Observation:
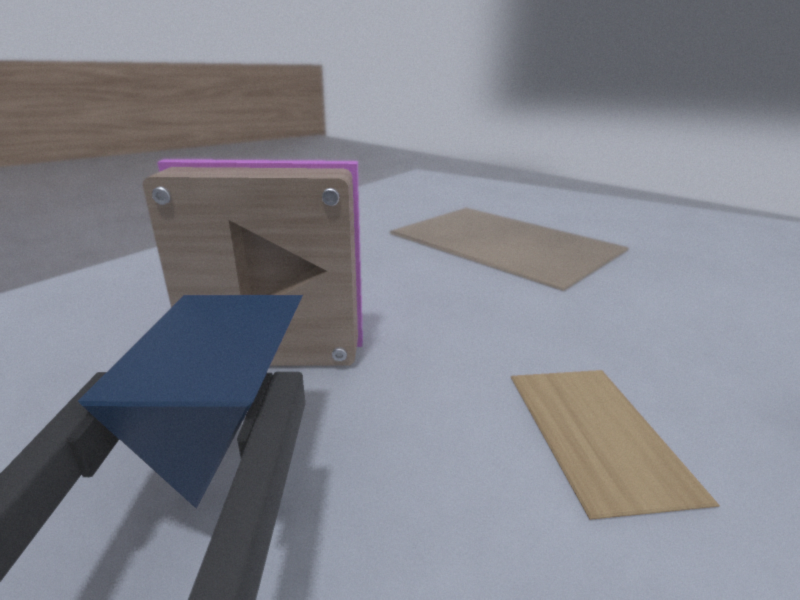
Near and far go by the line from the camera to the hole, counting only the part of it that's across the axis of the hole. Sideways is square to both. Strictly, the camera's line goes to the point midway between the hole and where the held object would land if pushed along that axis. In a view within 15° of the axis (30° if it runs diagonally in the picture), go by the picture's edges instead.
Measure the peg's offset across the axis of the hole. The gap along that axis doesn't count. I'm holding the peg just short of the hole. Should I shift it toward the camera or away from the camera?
I should shift it toward the camera.
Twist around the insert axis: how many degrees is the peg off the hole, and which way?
31°, counterclockwise
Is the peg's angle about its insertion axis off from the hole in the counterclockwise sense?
Yes.
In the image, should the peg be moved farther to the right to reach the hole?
No
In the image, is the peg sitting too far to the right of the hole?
Yes
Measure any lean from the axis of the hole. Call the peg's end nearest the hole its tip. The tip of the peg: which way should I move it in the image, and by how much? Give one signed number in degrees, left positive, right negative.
2°
